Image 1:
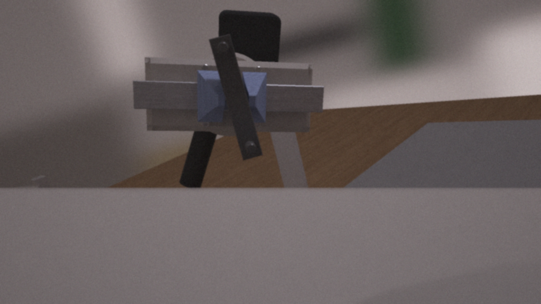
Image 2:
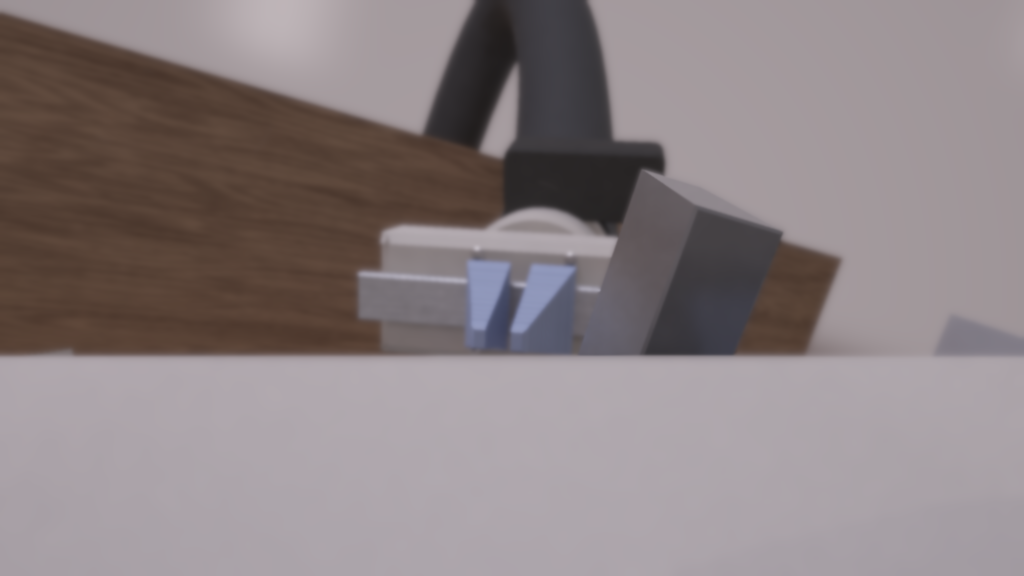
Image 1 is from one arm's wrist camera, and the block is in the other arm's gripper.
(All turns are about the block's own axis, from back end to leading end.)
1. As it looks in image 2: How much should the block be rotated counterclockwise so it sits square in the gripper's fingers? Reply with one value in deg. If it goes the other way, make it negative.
+16

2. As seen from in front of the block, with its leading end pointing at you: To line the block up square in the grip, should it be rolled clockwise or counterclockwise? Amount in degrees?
clockwise, 16°
